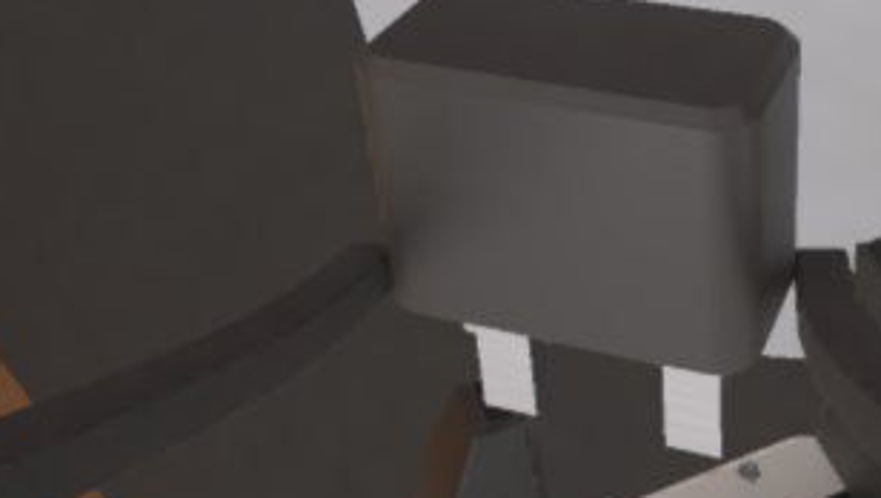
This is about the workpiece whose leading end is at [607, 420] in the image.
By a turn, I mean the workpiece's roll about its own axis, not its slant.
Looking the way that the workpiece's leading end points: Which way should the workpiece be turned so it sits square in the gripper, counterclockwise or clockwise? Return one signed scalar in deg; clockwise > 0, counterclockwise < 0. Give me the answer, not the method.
-16

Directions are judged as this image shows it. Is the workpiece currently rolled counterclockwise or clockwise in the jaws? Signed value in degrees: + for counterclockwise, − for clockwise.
-16

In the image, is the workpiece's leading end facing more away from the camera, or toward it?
Away

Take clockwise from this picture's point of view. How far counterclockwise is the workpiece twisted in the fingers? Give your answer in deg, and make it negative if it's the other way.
-16
